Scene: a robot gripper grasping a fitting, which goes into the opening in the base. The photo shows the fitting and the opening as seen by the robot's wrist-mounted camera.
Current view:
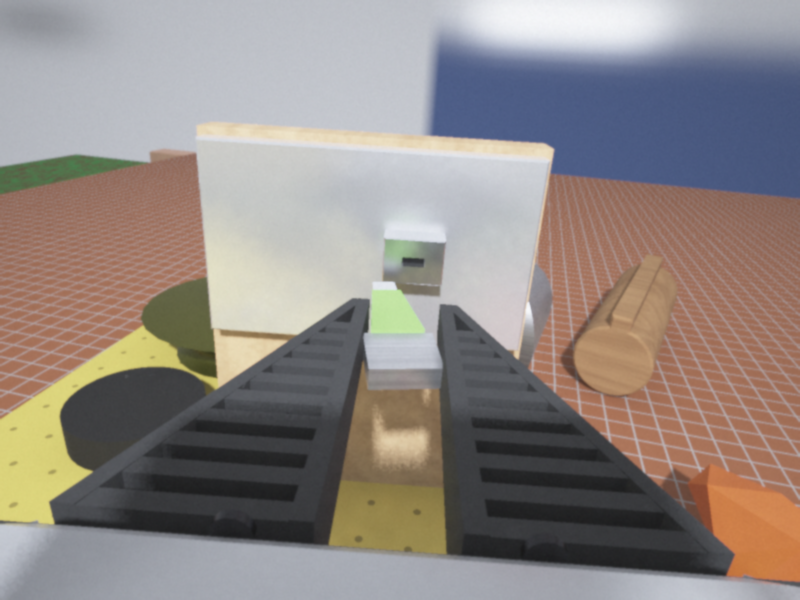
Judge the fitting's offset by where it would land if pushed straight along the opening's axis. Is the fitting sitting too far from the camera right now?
Yes
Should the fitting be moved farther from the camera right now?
No
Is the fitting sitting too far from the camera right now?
Yes
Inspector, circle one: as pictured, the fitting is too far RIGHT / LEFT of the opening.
Left
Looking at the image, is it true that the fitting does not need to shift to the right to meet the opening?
No
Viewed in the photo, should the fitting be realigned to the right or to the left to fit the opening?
Right
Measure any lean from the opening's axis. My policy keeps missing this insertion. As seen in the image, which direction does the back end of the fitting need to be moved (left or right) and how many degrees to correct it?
Left, 9 degrees
